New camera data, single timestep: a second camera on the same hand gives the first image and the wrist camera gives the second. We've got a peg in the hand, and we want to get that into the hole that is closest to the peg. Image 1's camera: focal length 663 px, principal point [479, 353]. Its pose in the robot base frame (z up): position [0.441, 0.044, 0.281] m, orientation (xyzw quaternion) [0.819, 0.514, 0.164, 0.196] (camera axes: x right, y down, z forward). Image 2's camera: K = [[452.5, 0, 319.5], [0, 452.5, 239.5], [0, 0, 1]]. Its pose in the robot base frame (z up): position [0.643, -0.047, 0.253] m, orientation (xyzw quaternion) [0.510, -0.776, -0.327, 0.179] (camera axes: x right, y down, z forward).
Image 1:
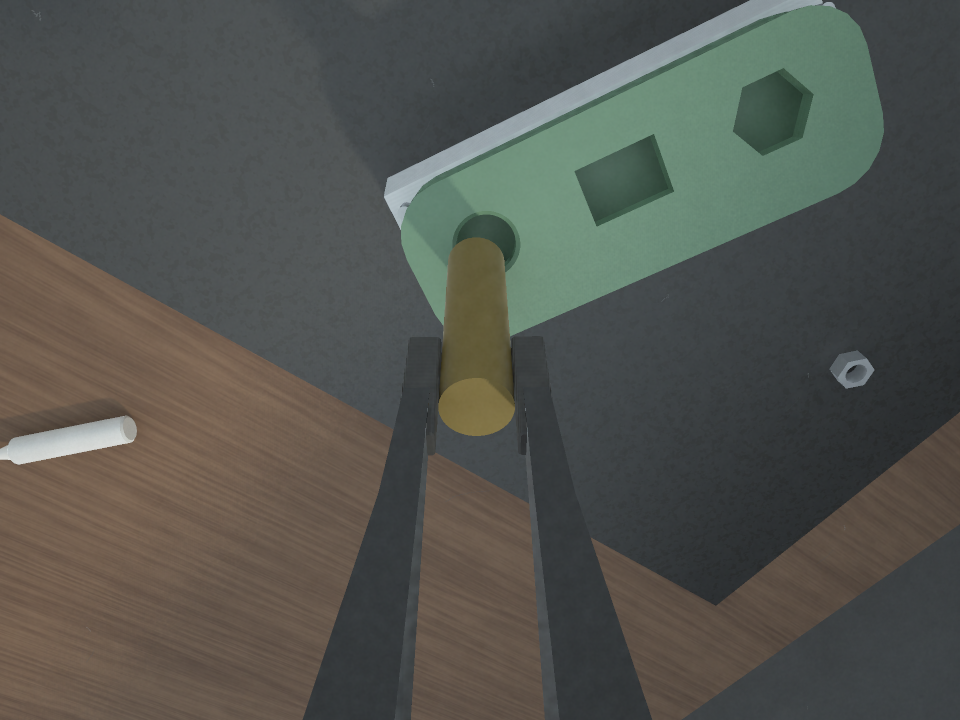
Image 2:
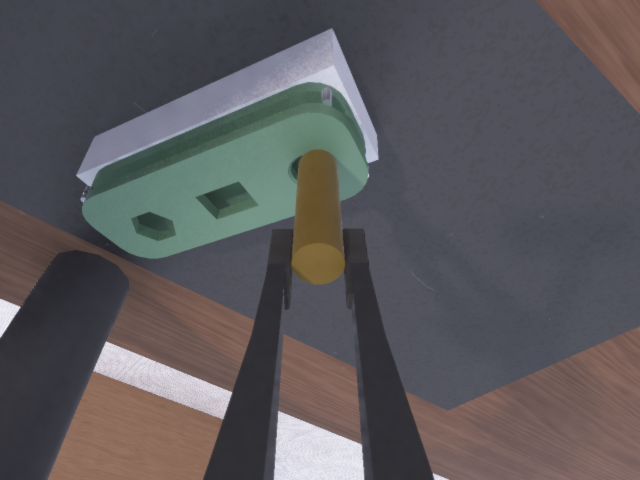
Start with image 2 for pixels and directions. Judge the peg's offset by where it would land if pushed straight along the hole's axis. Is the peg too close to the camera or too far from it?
Too close

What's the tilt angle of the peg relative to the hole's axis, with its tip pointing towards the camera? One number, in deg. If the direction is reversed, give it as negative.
-15

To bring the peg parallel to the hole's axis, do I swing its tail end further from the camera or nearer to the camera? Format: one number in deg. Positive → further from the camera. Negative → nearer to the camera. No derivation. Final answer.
+15

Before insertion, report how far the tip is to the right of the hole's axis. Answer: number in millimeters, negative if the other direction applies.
+3.6

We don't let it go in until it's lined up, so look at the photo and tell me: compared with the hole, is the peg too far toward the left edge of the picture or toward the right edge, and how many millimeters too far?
Toward the right edge, 3.6 mm

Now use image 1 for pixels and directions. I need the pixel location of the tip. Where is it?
[476, 262]

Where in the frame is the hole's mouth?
[486, 245]

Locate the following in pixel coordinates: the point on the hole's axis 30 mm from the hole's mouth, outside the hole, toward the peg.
[487, 265]

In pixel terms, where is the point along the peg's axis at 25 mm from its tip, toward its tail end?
[476, 300]

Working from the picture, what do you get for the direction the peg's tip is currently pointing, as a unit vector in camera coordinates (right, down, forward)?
[0.00, -0.60, 0.80]

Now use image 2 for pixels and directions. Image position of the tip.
[317, 167]

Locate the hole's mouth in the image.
[311, 172]

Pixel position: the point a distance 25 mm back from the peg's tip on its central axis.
[318, 192]

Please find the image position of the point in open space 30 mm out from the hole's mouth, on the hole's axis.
[310, 214]

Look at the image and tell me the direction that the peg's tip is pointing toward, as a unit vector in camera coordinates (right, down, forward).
[0.00, -0.60, 0.80]

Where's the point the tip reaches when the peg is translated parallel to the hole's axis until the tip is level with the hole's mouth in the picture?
[317, 163]

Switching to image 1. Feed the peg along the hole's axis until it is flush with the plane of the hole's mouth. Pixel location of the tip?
[476, 261]
